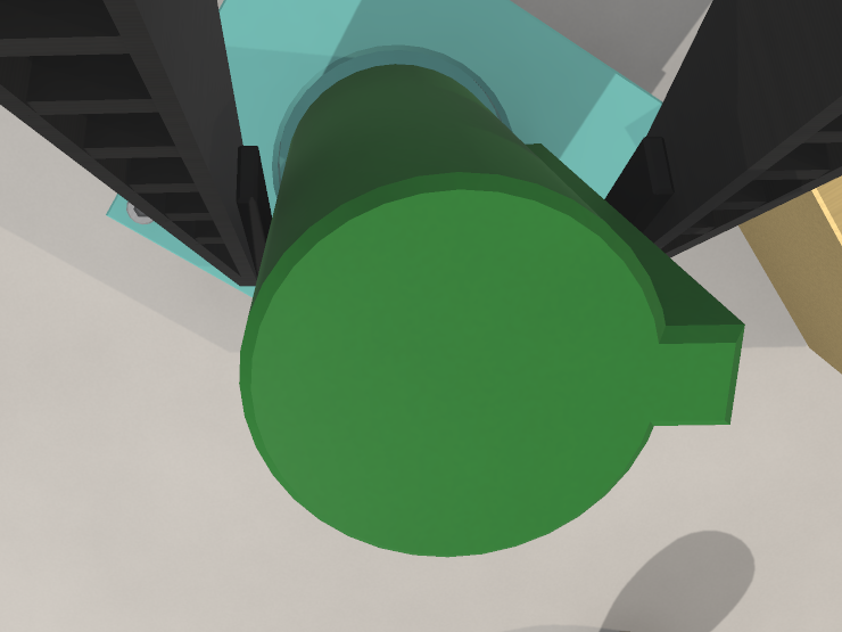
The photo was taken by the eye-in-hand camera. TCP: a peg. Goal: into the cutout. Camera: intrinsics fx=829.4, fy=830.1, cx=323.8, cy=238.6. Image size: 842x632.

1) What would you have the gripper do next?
Turn the peg 33° clockwise, as seen from its back end. Then push it straight in.
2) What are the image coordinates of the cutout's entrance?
(393, 169)
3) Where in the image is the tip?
(394, 173)
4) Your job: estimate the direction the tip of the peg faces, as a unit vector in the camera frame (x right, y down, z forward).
[0.01, -0.32, 0.95]
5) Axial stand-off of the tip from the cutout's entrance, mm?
Unclear from nearly end-on: roughly 0 to 12 mm. A look from the side would settle it.
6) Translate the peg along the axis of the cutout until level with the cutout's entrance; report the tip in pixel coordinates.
(394, 171)
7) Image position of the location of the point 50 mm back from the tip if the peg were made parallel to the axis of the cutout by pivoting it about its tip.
(421, 270)
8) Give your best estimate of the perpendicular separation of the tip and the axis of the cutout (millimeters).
0.4 mm
